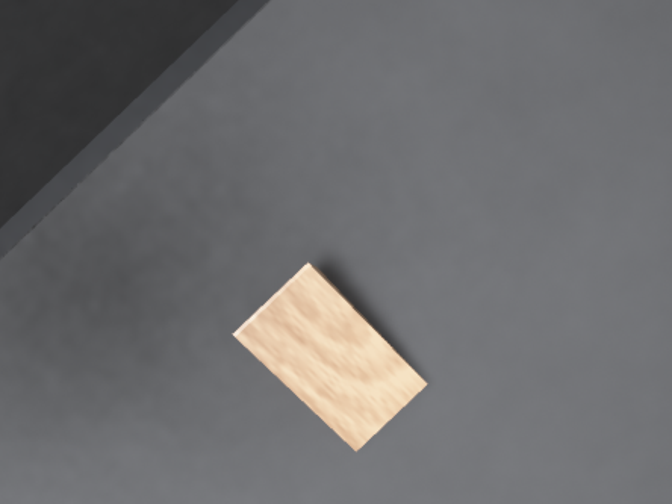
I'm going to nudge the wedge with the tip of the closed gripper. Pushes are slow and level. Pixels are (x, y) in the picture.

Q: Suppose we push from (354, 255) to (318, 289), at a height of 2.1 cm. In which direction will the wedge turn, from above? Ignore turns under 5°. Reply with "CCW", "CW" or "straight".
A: CCW
